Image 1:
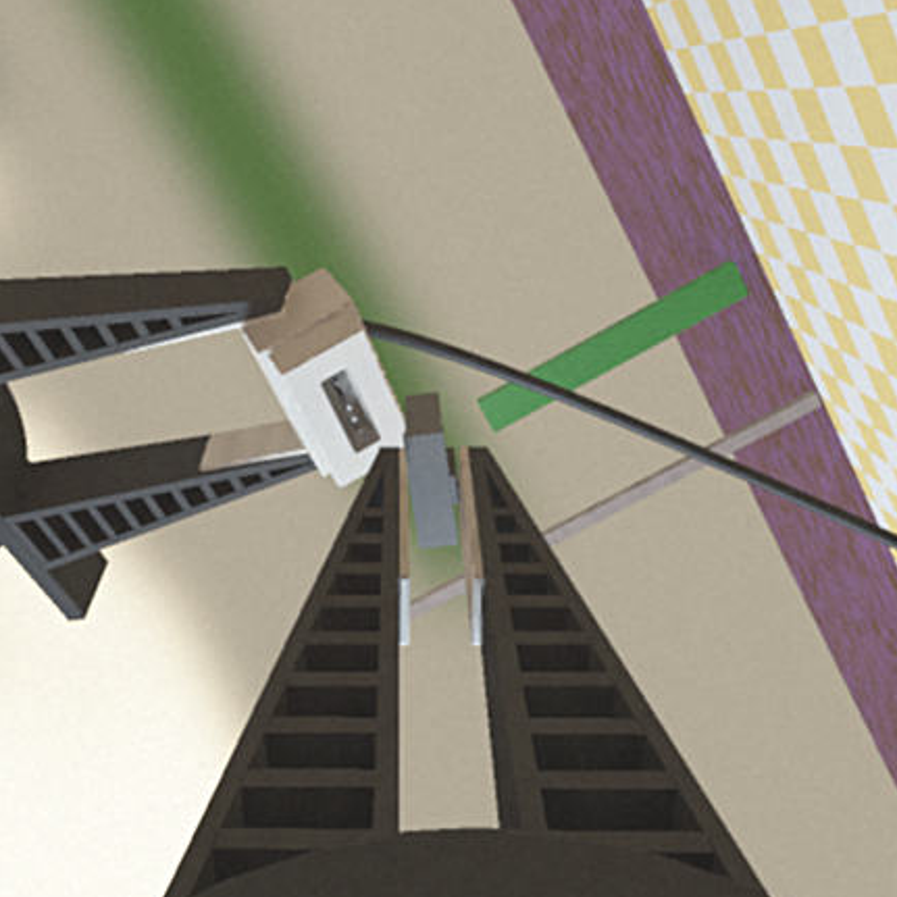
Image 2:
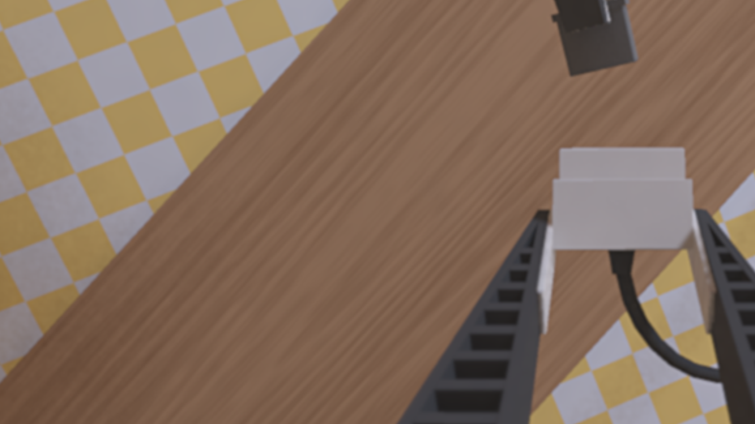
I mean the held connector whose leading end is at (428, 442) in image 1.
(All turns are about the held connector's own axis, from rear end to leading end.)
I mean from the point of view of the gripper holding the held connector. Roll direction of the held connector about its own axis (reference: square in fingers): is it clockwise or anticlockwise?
Anticlockwise

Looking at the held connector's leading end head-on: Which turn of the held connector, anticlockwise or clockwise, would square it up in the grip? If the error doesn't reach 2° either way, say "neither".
Anticlockwise

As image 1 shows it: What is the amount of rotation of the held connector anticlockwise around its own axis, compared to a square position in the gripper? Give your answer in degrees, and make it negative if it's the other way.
7
